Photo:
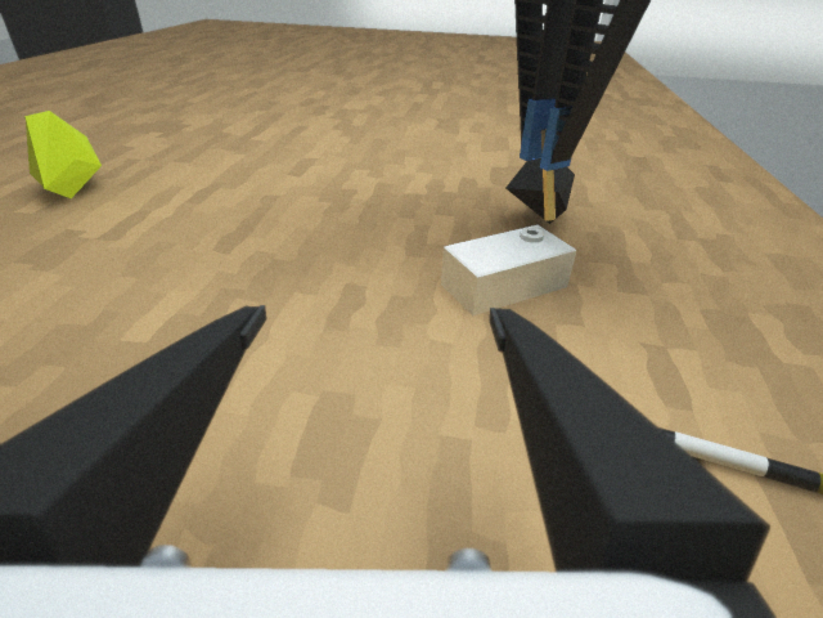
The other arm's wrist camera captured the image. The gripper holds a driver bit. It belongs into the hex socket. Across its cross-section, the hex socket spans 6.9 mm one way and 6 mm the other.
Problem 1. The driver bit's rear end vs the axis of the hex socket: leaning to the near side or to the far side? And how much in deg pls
far side, 17°
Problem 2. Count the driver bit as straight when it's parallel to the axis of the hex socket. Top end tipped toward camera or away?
away
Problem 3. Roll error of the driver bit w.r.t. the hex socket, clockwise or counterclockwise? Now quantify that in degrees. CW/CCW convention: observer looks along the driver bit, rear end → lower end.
Unclear from this view: probably between 27° clockwise and 28° counterclockwise. I'd look again from closer, or from another side.
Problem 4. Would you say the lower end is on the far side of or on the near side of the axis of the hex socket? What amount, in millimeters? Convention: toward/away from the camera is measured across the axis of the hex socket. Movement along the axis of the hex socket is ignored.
far side, 10.5 mm
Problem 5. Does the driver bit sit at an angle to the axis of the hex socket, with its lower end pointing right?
yes
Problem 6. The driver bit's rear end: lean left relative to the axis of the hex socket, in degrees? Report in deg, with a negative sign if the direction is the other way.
14
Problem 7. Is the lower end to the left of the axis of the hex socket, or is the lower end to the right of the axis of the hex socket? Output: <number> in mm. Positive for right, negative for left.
8.5
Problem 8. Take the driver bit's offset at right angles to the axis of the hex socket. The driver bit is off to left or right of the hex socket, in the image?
Right
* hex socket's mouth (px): (532, 231)
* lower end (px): (550, 220)
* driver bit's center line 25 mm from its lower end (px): (548, 176)
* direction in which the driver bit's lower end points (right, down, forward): [0.12, 0.95, 0.27]
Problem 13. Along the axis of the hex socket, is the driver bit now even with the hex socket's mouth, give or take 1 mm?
no
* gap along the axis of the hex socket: 4.3 mm
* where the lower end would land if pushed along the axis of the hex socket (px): (548, 226)
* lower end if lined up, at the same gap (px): (533, 225)
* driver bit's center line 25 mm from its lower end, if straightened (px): (559, 179)
